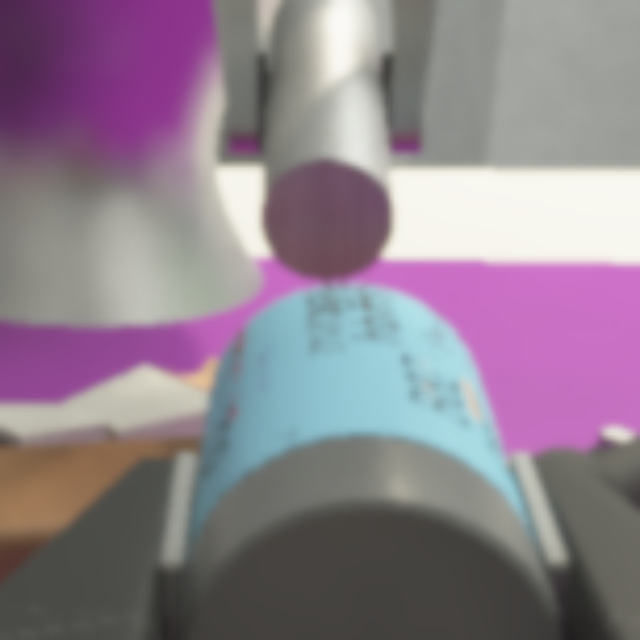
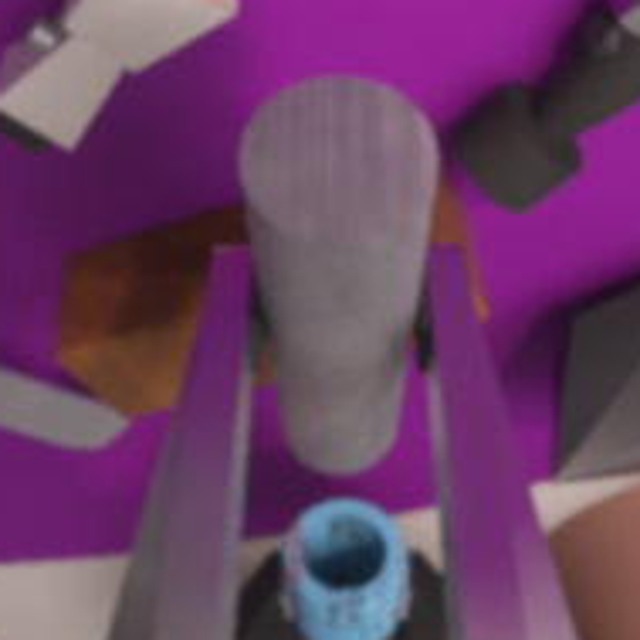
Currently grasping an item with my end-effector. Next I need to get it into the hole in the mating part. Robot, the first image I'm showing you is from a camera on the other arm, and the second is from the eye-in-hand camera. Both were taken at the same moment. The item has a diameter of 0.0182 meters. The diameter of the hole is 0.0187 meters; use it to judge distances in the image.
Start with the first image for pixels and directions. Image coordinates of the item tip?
(327,221)
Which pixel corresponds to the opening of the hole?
(344,413)
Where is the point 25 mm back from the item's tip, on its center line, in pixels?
(325,150)
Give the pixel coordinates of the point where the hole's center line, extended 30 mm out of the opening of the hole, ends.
(335,319)
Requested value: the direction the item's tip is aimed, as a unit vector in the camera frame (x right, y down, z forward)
[-0.01, 0.49, -0.87]
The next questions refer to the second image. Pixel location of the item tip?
(339,420)
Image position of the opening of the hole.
(344,552)
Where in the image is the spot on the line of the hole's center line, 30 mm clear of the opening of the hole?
(342,500)
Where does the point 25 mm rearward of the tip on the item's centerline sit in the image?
(339,368)
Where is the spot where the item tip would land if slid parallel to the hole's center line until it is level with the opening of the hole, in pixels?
(344,560)
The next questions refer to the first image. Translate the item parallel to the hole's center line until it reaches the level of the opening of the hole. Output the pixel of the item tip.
(345,395)
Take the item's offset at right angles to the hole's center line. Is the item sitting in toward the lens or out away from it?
in
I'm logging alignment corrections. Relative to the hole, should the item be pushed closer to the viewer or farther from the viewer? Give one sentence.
It should be pushed farther from the viewer.
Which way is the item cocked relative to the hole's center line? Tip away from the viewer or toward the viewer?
Away
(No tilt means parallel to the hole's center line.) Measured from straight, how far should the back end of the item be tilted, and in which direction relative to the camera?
10°, away from the camera
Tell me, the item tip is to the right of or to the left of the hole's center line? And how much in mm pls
0 mm
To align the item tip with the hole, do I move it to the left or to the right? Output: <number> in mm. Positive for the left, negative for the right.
0
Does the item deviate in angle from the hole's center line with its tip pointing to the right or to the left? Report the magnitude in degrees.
Left, 2°
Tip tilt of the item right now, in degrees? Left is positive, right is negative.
+2°
